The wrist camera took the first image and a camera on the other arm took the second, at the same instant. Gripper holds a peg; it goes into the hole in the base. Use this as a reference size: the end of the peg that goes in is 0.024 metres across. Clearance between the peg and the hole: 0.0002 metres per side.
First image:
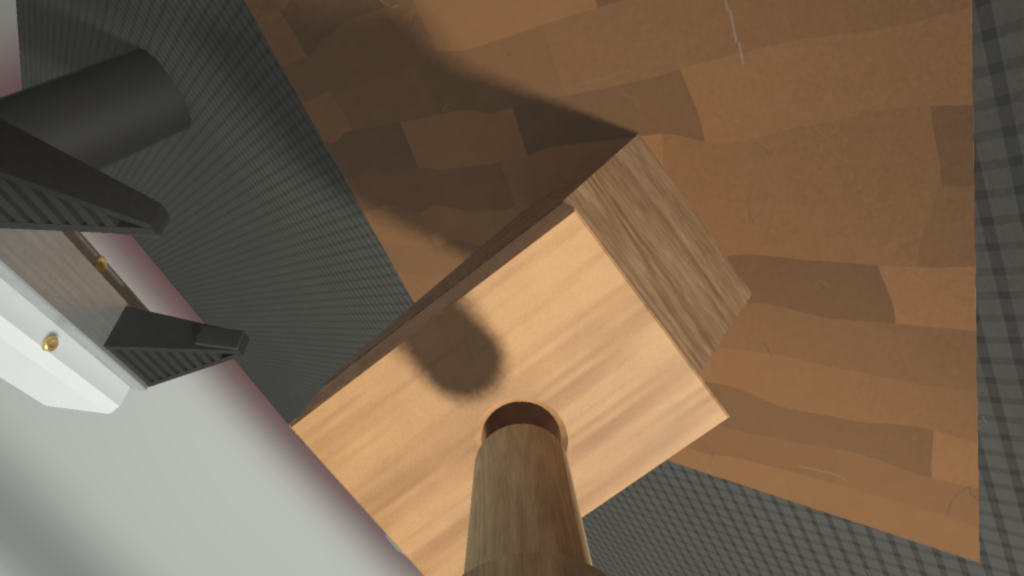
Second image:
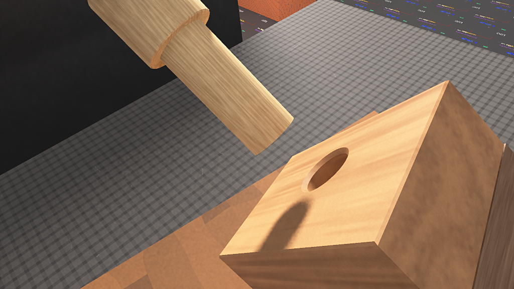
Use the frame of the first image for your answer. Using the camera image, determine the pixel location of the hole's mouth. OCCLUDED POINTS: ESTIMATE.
[521, 441]

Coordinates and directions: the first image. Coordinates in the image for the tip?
[521, 468]

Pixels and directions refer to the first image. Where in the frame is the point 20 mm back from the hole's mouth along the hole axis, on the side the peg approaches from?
[521, 475]

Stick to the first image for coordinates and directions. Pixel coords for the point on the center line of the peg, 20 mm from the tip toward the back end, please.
[524, 513]

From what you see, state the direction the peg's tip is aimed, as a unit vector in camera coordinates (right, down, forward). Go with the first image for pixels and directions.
[-0.01, -0.19, 0.98]

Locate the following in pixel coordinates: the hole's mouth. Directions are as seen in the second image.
[324, 169]

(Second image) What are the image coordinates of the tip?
[273, 136]

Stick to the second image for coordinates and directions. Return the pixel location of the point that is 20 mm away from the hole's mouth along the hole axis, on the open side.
[294, 138]

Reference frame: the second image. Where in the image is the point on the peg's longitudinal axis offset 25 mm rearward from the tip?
[234, 95]

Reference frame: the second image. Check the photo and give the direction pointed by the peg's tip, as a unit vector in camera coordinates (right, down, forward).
[0.70, 0.71, 0.11]

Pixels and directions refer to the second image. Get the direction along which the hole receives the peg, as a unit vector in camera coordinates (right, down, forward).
[0.70, 0.71, 0.13]

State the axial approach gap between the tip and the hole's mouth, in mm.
27.1 mm

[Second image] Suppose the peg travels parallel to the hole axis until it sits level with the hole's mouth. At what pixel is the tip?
[314, 178]

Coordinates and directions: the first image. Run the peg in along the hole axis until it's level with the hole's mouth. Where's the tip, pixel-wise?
[520, 423]

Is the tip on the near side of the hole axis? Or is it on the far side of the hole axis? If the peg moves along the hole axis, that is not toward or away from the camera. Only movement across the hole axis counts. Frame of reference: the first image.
near side

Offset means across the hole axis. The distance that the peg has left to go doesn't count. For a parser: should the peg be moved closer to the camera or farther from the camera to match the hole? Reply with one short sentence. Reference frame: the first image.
It should be moved farther from the camera.

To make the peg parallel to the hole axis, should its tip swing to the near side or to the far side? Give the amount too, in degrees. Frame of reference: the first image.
far side, 0.1 degrees
